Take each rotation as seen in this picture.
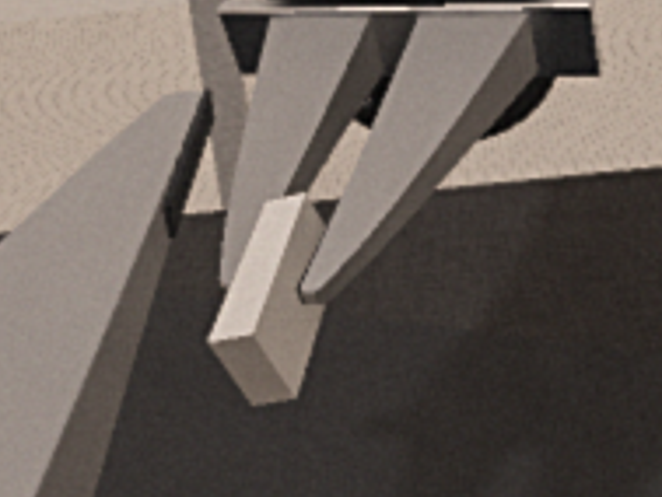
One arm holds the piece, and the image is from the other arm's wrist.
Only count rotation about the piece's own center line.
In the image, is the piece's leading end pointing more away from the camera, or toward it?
toward
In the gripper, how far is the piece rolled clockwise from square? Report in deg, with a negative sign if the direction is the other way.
-11
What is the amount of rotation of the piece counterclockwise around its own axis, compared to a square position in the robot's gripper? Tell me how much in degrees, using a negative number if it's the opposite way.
11
